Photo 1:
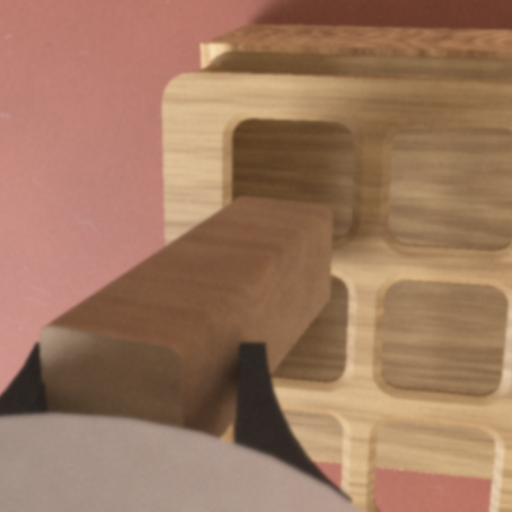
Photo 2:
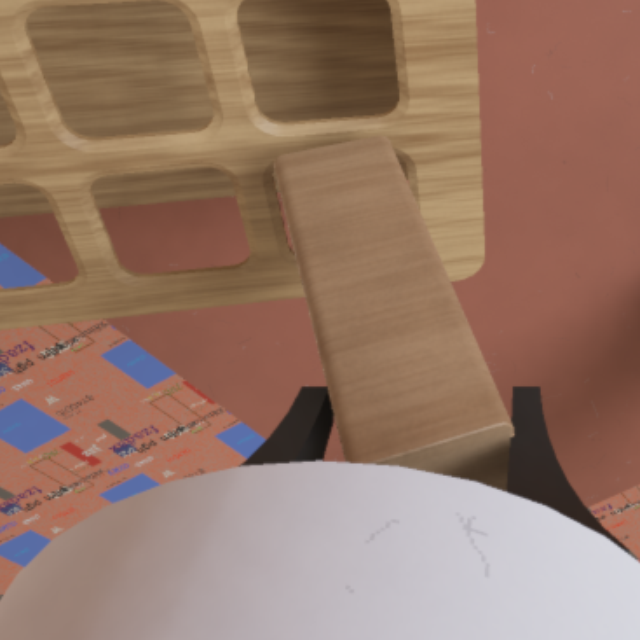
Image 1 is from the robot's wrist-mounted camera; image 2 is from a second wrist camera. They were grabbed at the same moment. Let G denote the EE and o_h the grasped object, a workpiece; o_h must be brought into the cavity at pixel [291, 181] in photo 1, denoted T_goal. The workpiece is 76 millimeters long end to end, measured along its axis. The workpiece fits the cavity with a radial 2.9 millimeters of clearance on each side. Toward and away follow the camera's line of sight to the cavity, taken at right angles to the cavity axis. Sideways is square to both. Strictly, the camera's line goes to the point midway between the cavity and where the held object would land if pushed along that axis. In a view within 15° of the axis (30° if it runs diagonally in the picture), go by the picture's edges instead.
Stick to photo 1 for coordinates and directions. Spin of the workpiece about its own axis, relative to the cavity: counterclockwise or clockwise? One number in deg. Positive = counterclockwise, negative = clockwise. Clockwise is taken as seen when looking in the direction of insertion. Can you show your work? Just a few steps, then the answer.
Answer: Across its tip, its midline runs from [235, 243] to [331, 255]
Matched to the cavity, that would run from [235, 242] to [331, 255]
So it's rolled about 1° counterclockwise
Final answer: 1
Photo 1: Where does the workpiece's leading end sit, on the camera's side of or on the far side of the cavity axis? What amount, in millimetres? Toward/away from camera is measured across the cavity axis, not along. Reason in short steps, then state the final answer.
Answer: Photo 1: tip at [282, 249], cavity at [291, 181]
Photo 2: tip at [339, 190], cavity at [346, 211]
Let g be the gap along the axis, d the offset away from photo 1's camera, and s the offset to the right in photo 1
s ≈ 5.0 mm
In photo 1 it looks 14.5 mm out along the axis: 0.29 g + 0.96 d - 0.04 s = 14.5
In photo 2 it looks -4.2 mm out along the axis: 0.61 g - 0.76 d - 0.22 s = -4.2
Solving: g = 10.2 mm, d = 12.2 mm
Final answer: far side, 12.2 mm
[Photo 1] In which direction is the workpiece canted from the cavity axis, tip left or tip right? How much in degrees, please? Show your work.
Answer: Tip at [282, 249]
50 mm back along its center line: [187, 337]
If it were straight, that would be at [240, 346]
The difference has a component of 51.8 px left
At about 5.8 px/mm, that's 51.8 / 5.8 = 8.9 mm
Its rear end leans asin(8.9 / 50) = 10° that way, so its tip points right
Final answer: right, 10°
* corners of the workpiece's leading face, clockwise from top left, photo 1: [235, 194], [333, 205], [330, 303], [235, 290]
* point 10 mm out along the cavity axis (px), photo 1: [285, 192]
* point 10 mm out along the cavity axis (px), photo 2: [346, 239]
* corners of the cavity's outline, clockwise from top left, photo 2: [268, 164], [405, 152], [416, 253], [291, 265]
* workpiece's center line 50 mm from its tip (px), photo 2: [396, 364]
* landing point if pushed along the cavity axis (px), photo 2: [339, 162]
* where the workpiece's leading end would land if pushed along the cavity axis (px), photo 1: [288, 235]
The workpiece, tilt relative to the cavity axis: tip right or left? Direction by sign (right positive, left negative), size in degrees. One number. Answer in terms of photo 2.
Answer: -11
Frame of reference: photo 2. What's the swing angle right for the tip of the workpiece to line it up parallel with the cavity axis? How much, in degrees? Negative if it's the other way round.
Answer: 11
